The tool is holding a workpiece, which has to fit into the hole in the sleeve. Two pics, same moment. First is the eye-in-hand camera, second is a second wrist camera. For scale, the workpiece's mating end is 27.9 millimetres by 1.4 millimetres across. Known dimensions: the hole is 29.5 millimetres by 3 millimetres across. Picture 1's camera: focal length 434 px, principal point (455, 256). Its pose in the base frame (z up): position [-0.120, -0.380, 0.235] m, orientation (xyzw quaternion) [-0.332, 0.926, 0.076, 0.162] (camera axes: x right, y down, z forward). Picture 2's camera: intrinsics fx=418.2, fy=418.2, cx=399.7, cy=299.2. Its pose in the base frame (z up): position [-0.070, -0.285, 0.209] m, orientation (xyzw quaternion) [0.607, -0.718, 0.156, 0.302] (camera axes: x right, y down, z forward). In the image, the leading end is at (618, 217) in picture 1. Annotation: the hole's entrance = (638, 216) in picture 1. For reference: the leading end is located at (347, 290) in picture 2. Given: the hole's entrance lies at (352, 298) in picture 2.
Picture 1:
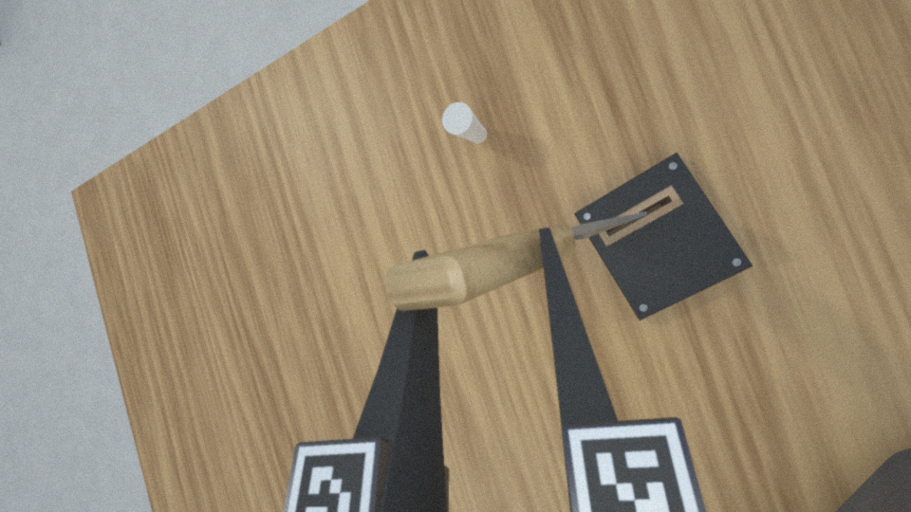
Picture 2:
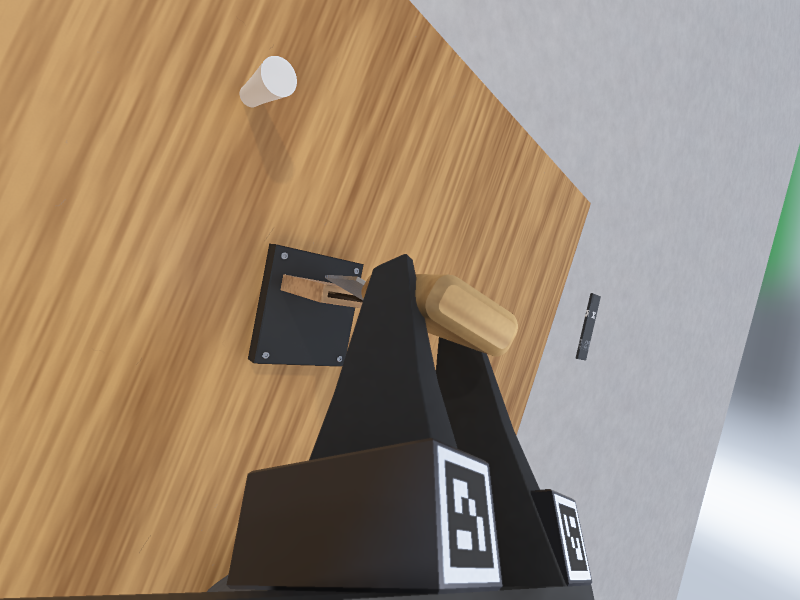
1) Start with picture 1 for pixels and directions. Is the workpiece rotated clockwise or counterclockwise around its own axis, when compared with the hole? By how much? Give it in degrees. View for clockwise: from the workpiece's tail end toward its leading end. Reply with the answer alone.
20° clockwise
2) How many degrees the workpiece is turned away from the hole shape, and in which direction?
20° clockwise
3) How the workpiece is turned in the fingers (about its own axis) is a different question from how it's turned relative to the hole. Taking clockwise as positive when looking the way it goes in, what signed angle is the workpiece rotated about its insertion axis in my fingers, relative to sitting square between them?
-3°
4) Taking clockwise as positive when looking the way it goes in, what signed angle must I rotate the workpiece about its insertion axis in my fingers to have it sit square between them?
3°
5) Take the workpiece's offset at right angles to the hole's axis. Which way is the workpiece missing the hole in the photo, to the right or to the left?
It's missing it to the left.
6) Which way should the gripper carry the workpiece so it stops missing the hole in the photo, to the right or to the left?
It should carry it to the right.
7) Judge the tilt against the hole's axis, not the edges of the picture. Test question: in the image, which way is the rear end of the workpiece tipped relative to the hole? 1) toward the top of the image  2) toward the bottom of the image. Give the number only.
2
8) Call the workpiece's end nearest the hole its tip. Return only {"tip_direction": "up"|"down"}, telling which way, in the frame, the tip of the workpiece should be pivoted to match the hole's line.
{"tip_direction": "down"}
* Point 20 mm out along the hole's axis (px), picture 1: (640, 213)
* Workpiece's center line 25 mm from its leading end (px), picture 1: (597, 224)
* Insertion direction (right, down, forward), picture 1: [0.35, -0.03, 0.94]
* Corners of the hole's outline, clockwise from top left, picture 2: (328, 291), (376, 299), (375, 304), (327, 297)
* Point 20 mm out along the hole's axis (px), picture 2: (375, 304)
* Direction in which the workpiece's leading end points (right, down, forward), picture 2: [-0.33, -0.07, 0.94]
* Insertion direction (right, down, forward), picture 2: [-0.62, -0.14, 0.77]
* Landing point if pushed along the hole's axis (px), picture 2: (342, 289)
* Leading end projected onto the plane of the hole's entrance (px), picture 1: (618, 218)
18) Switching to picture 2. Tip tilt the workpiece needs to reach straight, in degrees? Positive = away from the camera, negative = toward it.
-20°
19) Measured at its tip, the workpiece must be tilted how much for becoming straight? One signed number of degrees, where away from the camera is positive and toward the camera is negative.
-20°
